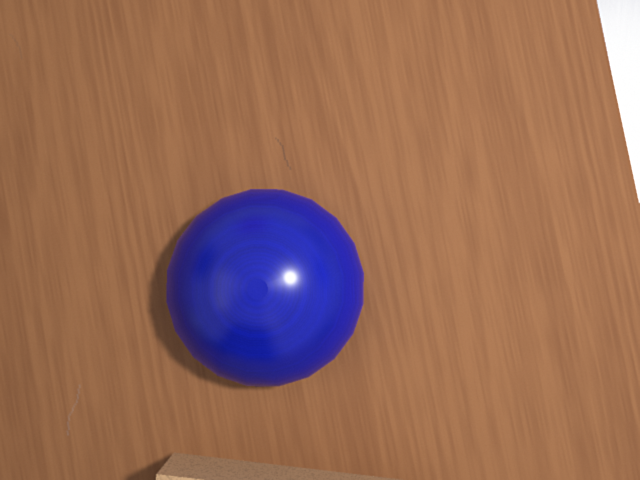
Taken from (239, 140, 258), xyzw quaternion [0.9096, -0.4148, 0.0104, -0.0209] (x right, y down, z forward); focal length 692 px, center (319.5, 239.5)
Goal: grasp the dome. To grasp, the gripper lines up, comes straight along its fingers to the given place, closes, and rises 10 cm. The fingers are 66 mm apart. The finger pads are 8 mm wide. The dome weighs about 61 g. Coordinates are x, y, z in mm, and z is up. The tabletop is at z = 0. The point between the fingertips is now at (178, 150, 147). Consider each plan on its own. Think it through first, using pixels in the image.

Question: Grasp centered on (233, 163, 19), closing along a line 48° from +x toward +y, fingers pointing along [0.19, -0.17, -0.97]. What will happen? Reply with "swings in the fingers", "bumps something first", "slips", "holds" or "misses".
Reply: Open fingertips: (244, 149) and (266, 338)
Their height above the table: 19 mm
Way in: a finger hits the dome at (247, 345).
Answer: bumps something first

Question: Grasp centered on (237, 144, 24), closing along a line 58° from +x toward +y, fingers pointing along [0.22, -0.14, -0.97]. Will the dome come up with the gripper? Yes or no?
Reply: Open fingertips: (277, 177) and (333, 365)
Their height above the table: 24 mm
Way in: clear.
The fingers overlap it by 12 mm from their tips.
They meet a corner or a slope.
That's too steep for friction to hold.
Answer: No
